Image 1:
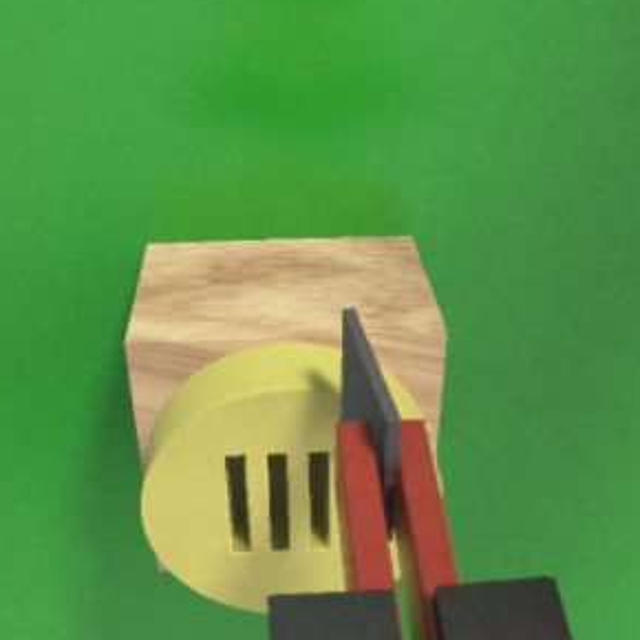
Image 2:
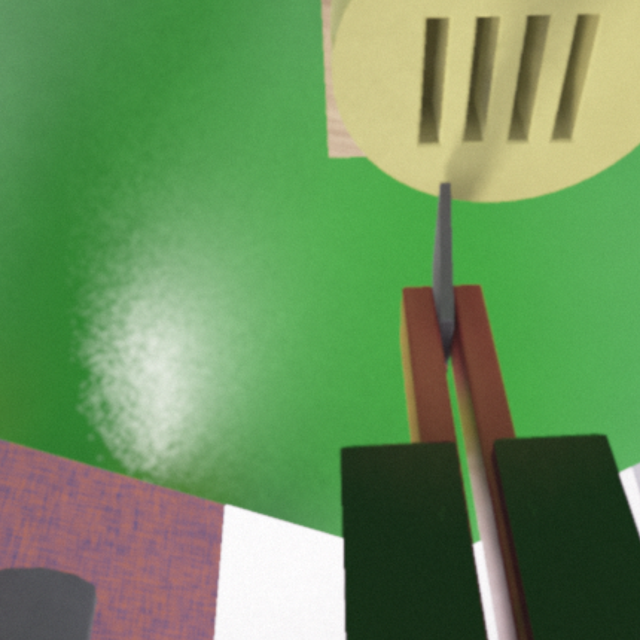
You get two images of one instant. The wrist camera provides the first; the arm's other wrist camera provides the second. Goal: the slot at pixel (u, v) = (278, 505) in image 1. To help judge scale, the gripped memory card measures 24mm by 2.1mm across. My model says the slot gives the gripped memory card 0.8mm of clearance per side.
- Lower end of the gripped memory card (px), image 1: [346, 367]
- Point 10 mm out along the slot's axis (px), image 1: [280, 541]
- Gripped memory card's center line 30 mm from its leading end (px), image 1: [387, 476]
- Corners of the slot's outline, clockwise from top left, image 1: [266, 455], [286, 454], [289, 551], [271, 552]
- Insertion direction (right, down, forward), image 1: [-0.07, -0.52, 0.85]
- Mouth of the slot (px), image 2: [528, 83]
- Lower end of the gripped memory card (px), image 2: [441, 226]
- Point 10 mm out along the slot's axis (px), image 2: [540, 120]
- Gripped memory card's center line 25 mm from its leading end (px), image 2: [442, 330]
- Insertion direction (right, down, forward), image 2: [-0.06, -0.71, 0.71]
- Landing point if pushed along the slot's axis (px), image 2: [440, 222]
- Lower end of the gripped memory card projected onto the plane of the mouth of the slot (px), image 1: [346, 363]
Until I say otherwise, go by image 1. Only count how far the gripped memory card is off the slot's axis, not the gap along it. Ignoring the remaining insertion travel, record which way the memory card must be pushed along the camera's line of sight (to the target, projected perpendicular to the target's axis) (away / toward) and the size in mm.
Away, 31.8 mm
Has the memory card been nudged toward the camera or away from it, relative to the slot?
Toward it
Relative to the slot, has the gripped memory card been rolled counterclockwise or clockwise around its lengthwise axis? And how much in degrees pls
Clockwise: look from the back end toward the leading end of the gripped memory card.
0°
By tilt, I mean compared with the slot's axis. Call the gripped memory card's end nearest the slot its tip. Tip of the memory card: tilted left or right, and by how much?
Left by 6°
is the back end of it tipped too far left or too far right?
right
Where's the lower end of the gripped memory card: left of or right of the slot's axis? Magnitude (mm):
Right, 15.1 mm
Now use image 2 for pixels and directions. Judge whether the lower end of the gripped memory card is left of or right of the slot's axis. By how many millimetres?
Left, 20.9 mm
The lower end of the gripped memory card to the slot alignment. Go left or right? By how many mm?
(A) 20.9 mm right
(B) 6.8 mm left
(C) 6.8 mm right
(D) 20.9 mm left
A
